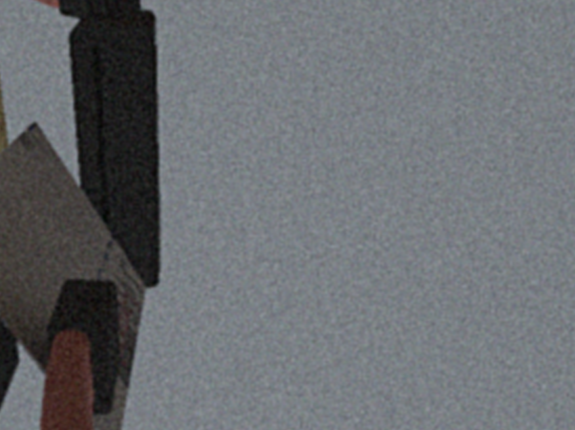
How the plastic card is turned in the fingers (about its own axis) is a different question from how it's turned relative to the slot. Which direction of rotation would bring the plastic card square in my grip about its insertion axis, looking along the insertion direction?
Clockwise
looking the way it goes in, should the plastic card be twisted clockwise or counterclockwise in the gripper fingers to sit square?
clockwise
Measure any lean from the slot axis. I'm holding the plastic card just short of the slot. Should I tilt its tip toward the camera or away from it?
Toward the camera.
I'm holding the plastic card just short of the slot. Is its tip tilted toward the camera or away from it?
Away from the camera.
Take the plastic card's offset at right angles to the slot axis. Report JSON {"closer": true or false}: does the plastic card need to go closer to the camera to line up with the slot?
{"closer": true}
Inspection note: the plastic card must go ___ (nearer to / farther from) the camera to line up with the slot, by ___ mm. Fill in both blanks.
Nearer to, 10.2 mm
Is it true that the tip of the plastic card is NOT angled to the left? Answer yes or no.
yes
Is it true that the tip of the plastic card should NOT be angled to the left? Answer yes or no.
no
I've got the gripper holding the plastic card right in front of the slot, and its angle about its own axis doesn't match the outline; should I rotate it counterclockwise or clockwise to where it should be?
Rotate it 30.8° clockwise.
